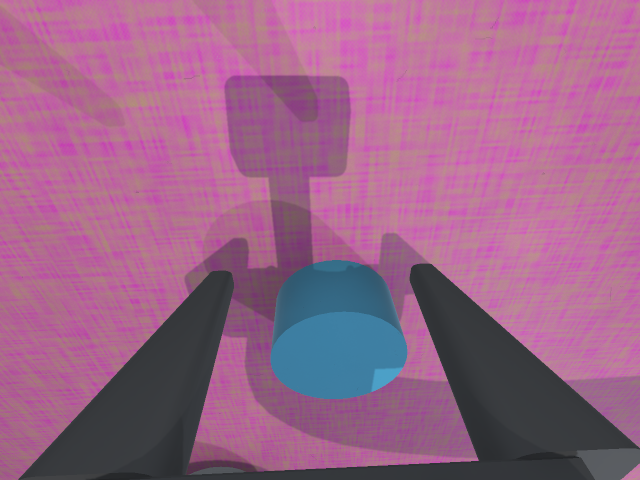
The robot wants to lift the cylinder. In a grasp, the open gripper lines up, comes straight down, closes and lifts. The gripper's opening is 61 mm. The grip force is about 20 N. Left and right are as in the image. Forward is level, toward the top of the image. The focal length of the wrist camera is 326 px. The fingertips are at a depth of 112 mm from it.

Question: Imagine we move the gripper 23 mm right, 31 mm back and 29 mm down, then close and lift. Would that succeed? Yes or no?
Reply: No

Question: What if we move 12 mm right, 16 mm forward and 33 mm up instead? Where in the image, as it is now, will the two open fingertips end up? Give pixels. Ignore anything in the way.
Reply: (249, 318) and (507, 308)
